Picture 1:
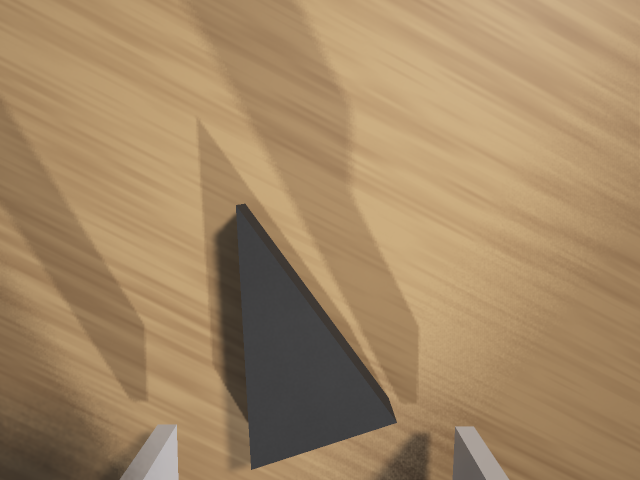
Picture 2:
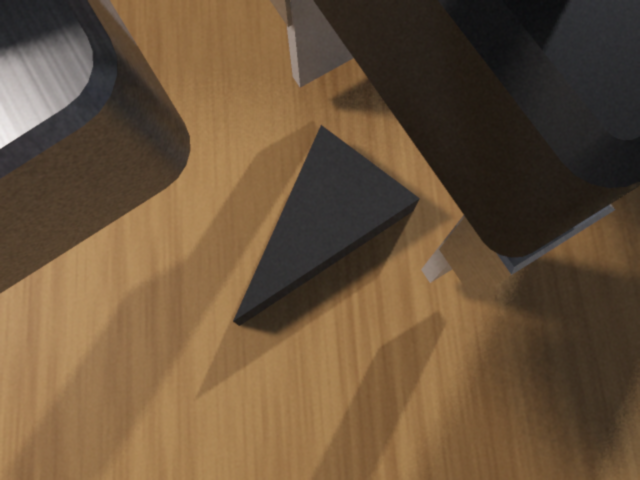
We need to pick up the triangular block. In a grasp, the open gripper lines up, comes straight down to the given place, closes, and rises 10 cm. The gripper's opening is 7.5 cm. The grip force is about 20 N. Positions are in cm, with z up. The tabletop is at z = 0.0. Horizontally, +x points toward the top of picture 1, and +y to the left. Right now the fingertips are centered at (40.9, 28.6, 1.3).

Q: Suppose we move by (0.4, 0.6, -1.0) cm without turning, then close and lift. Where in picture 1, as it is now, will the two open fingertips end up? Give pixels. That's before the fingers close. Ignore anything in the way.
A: (170, 429) and (423, 431)

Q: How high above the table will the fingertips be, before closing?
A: 0.3 cm

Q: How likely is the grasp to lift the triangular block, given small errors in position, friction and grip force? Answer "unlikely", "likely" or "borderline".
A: borderline

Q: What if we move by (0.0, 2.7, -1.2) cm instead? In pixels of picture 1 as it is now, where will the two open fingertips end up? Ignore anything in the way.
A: (101, 437) and (349, 438)
